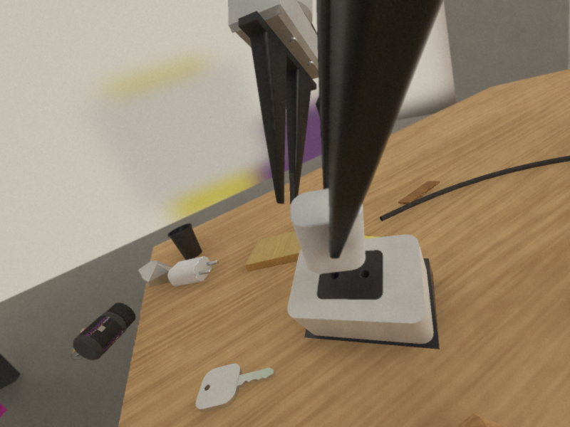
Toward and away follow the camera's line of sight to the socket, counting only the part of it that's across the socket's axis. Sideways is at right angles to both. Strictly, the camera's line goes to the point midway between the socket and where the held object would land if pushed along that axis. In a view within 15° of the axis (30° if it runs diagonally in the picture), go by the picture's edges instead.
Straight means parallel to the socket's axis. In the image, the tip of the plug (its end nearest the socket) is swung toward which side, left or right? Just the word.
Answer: left
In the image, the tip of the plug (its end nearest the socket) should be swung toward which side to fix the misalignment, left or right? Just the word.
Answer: right
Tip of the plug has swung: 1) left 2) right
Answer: 1
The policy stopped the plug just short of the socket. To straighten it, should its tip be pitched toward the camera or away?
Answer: Its tip should be pitched toward the camera.
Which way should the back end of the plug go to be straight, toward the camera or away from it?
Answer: Away from the camera, by 6°.
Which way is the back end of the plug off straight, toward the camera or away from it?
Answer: Toward the camera, by 6°.
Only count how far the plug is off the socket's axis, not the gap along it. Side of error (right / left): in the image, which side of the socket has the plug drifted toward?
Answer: Left
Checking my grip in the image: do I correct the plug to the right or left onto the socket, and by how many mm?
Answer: Right, 4.4 mm
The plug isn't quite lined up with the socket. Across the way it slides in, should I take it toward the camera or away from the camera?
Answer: toward
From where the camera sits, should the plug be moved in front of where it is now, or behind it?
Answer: in front
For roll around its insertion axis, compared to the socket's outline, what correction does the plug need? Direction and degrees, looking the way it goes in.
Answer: Clockwise 13°
